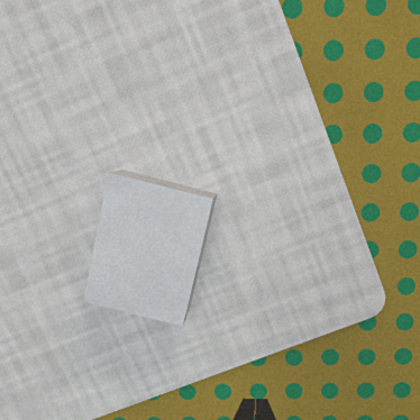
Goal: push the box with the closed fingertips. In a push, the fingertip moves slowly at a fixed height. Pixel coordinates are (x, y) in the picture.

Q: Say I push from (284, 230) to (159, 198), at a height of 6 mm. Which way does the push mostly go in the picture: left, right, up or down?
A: left

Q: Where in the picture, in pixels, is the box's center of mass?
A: (152, 246)

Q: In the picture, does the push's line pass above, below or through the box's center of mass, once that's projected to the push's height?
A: Above it

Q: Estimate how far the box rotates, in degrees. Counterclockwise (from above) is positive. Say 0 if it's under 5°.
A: 38
